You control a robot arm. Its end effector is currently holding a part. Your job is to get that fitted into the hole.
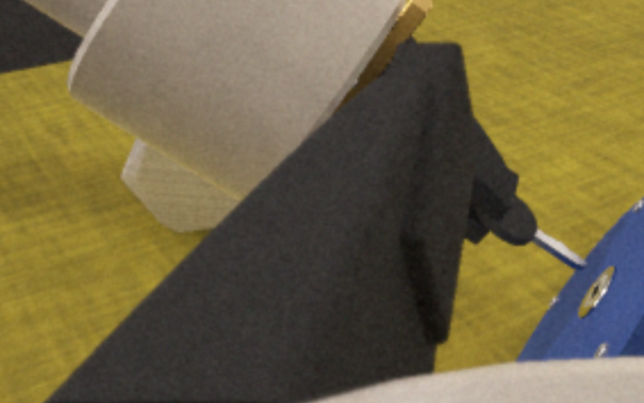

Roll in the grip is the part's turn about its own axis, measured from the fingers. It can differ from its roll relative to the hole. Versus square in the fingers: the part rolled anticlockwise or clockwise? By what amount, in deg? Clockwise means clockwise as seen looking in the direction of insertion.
Can't tell exactly from this view: probably between 50° clockwise and 9° anticlockwise. I'd look again from closer, or from another side.

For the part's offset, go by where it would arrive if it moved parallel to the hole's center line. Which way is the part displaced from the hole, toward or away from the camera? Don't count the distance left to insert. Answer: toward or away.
away

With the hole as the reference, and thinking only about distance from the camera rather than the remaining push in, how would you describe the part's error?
Further from the camera than the target

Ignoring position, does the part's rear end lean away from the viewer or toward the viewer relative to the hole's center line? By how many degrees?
8° toward

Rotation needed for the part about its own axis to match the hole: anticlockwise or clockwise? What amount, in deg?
Unclear from this view: probably between 14° clockwise and 45° anticlockwise. A closer look or another angle would help.

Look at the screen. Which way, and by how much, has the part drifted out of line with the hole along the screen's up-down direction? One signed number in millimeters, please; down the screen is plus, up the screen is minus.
-4.2 mm

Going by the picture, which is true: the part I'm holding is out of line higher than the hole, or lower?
higher

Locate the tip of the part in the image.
[583, 266]

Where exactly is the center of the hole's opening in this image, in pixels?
[595, 290]

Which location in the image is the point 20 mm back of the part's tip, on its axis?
[537, 235]

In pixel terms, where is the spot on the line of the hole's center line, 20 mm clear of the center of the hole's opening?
[542, 254]

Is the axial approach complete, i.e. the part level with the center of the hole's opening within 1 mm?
Yes

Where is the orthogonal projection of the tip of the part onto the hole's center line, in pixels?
[593, 289]

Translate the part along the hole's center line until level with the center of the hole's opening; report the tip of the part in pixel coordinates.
[585, 267]
